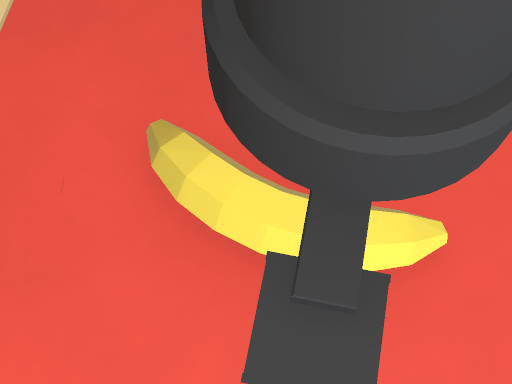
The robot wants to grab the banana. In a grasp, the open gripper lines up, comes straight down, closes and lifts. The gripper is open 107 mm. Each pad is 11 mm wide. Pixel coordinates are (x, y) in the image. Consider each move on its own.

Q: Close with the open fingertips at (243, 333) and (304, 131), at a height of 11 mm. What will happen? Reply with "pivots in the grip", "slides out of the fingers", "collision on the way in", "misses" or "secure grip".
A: secure grip

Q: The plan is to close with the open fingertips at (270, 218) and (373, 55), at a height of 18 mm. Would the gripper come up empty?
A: Yes.

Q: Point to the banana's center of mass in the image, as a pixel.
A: (278, 208)
